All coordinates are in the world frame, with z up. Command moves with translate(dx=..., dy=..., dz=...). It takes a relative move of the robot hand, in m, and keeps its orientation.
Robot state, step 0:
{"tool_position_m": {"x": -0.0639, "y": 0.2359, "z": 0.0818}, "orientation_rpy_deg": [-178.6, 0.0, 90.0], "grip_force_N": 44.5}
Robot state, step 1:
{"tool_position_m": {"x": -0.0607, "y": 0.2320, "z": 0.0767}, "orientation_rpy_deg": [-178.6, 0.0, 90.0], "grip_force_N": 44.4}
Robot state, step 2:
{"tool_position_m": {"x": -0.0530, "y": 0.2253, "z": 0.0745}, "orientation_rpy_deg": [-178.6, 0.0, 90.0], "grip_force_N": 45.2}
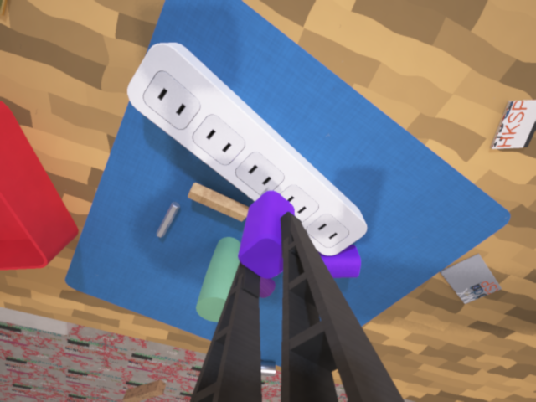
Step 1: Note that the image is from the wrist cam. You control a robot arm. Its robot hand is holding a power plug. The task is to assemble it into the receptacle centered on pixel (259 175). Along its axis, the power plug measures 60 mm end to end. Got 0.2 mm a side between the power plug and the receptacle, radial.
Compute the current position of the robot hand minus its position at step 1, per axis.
{"x": 0.0077, "y": -0.0067, "z": -0.0022}
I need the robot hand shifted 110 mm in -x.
translate(dx=-0.1100, dy=0.0000, dz=0.0000)
